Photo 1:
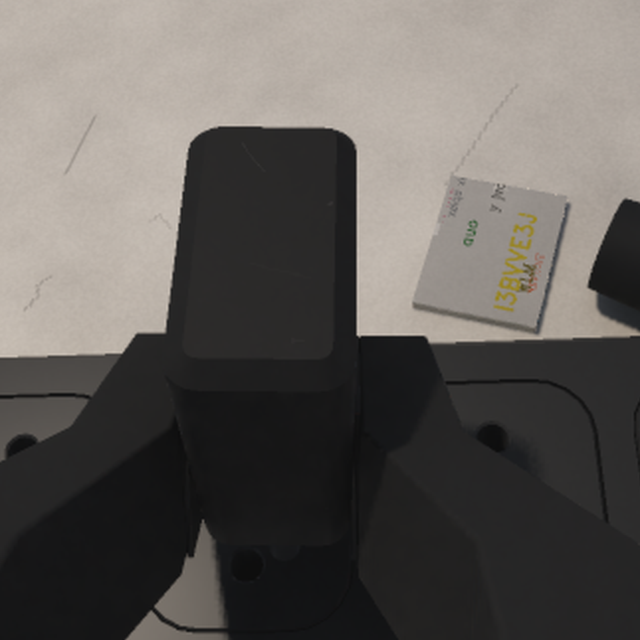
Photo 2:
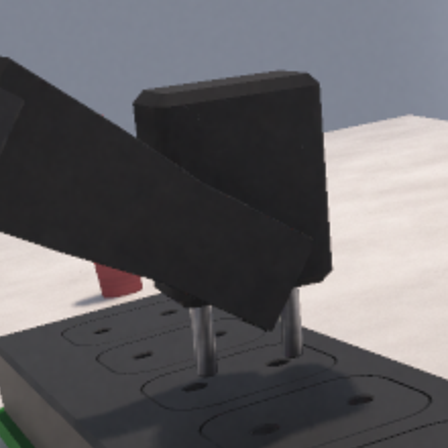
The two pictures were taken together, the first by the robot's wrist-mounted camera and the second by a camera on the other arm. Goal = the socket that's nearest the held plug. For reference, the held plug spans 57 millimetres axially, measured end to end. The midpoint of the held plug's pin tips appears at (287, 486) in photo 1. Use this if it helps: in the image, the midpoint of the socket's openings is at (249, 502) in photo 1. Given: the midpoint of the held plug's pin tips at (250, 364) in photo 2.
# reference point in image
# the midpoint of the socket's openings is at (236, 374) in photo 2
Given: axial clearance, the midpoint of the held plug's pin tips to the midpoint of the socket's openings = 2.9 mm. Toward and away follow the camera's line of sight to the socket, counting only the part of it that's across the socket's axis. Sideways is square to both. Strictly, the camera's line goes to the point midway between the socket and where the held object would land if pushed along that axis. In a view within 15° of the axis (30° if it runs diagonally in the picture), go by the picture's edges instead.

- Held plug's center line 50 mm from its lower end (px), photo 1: (268, 276)
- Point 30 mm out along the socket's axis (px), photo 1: (210, 414)
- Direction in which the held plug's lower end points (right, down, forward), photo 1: [0.00, 0.53, 0.85]
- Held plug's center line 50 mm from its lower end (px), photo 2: (228, 117)
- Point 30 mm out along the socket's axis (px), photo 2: (209, 234)
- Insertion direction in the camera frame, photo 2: [0.20, 0.95, 0.23]
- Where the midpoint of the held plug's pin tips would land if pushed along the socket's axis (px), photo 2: (253, 378)
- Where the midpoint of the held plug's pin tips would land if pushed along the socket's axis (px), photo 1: (289, 493)
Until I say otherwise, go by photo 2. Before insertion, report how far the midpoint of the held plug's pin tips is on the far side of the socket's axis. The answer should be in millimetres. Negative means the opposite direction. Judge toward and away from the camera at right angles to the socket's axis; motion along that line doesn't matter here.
-5
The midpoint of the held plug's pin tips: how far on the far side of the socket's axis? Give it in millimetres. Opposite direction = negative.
-5
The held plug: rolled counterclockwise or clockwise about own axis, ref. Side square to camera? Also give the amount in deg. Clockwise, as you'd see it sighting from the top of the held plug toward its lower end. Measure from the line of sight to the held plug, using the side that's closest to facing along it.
Counterclockwise, 21.8°
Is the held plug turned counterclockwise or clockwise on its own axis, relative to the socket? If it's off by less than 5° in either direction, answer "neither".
neither
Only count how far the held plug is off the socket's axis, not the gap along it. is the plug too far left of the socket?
no
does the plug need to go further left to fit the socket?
yes
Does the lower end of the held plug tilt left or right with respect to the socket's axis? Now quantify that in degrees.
Left, 5.3°
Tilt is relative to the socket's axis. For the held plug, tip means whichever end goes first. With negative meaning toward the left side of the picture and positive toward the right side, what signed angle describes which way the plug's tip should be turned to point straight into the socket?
+5.3°
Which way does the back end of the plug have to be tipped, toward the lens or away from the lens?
Away from the lens
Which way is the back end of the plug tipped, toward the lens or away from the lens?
Toward the lens
